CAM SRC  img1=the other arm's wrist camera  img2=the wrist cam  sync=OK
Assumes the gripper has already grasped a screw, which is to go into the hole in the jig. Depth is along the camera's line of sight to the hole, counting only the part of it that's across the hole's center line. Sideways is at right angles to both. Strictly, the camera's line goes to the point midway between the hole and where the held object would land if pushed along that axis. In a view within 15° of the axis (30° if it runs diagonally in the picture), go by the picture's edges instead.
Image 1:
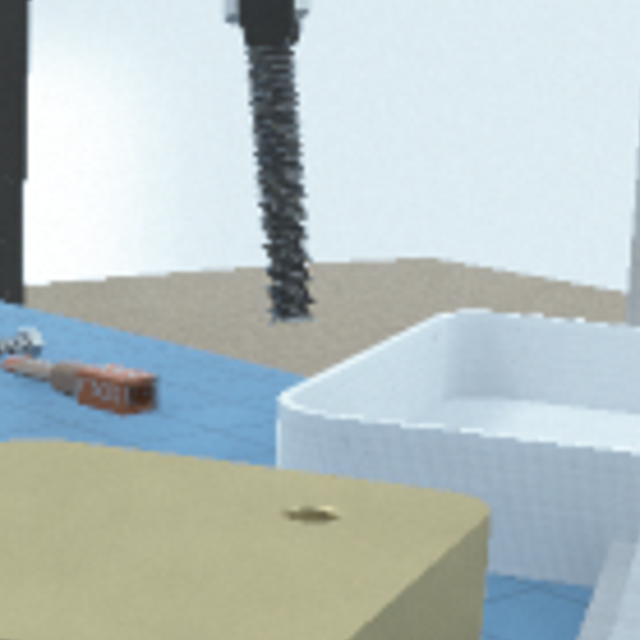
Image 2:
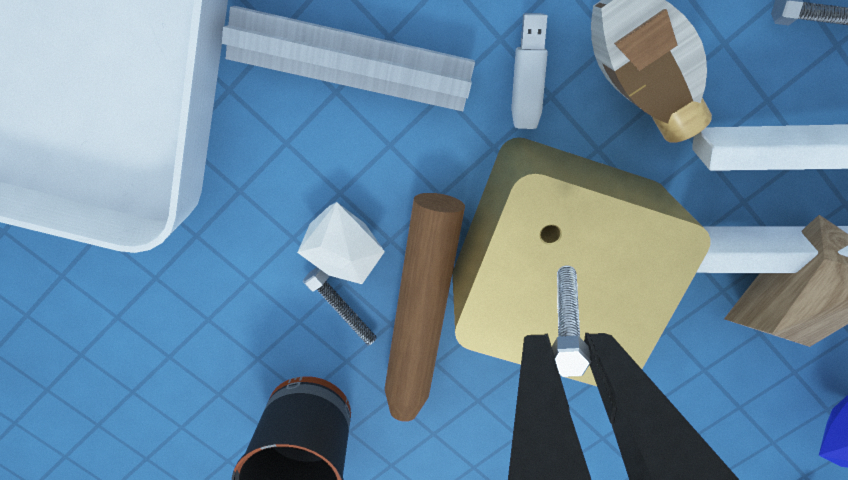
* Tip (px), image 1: (292, 323)
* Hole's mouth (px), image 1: (311, 513)
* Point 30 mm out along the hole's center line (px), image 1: (321, 262)
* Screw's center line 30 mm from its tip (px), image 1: (271, 66)
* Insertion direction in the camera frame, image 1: [-0.05, 0.94, 0.34]
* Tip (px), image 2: (566, 272)
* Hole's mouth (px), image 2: (550, 234)
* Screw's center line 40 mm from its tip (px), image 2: (570, 360)
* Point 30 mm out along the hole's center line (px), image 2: (567, 274)
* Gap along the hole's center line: 22.9 mm
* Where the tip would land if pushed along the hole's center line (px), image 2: (554, 242)
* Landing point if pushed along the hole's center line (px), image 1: (285, 515)

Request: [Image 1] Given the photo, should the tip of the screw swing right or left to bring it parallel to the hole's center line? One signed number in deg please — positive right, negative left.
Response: -7.3

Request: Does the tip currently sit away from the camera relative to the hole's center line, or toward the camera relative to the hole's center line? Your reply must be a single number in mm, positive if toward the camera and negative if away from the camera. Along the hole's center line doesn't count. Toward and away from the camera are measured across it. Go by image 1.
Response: 1.3

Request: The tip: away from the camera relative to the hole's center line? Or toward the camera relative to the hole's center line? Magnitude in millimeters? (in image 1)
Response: Toward, 1.3 mm

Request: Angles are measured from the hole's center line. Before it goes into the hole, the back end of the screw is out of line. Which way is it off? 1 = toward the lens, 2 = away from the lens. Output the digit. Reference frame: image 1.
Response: 2

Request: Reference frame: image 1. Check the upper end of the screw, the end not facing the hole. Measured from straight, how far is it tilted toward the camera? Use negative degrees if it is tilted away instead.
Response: -9.1°
